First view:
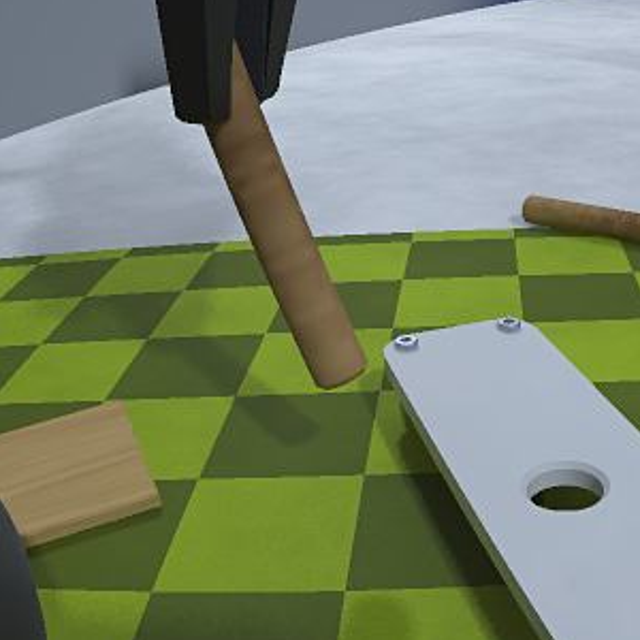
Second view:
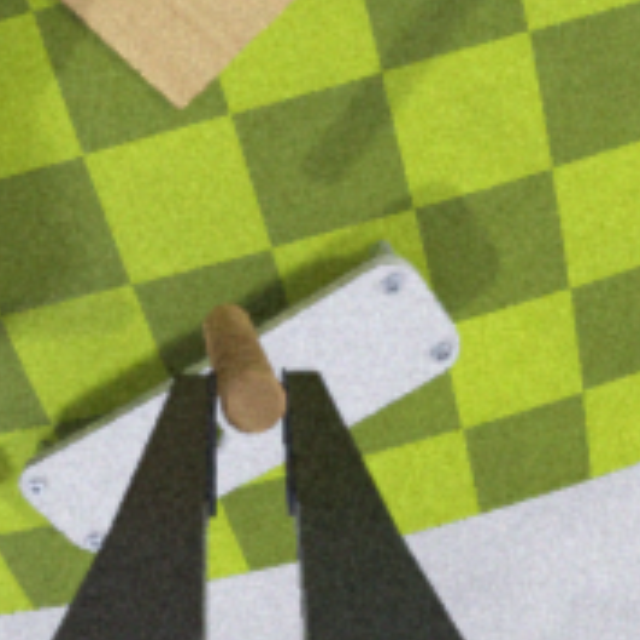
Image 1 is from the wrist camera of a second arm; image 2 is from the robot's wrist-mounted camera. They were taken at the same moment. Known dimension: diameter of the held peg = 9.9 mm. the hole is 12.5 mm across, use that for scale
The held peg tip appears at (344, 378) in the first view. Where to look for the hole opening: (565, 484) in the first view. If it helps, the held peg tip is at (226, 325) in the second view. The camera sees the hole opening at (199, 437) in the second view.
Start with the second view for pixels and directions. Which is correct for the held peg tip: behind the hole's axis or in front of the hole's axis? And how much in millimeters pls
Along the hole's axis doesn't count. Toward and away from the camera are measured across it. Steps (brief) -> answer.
The second view: tip at (226, 325), hole at (199, 437)
The first view: tip at (344, 378), hole at (565, 484)
Let g be the gap along the axis, d the offset away from the second view's camera, and s the offset to the right in the second view
s ≈ 6.3 mm
In the second view it looks -23.7 mm out along the axis: 0.63 g + 0.78 d - 0.02 s = -23.7
In the first view it looks 17.7 mm out along the axis: 0.82 g - 0.12 d + 0.55 s = 17.7
Solving: g = 11.6 mm, d = -39.6 mm
Final answer: in front, 39.6 mm
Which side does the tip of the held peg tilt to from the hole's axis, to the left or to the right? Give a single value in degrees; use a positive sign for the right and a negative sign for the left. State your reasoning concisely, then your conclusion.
Tip at (226, 325)
50 mm back along its center line: (246, 384)
If it were straight, that would be at (231, 484)
The difference has a component of 14.9 px to the right
At about 6.12 px/mm, that's 14.9 / 6.12 = 2.4 mm
Its back end leans asin(2.4 / 50) = 3° that way, so its tip points to the left
Final answer: -3
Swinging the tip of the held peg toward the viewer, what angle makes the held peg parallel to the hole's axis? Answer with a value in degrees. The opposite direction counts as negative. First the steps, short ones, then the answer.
If it were straight, the held peg would be seen about 33° from end-on
It's seen about 12° from end-on
Its back end leans 33 - 12 = 21° toward the viewer, so its tip points away from the viewer
Final answer: +21
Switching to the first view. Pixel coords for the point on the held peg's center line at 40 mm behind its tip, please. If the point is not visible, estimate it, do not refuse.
(249, 161)
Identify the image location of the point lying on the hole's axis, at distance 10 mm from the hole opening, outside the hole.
(564, 431)
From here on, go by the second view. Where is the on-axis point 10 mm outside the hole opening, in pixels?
(199, 464)
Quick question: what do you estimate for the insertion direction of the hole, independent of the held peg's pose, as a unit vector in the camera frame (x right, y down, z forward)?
[-0.05, -0.33, 0.94]
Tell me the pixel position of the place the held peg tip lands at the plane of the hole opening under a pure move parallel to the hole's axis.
(225, 297)
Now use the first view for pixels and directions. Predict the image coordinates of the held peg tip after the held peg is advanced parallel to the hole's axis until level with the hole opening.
(351, 437)
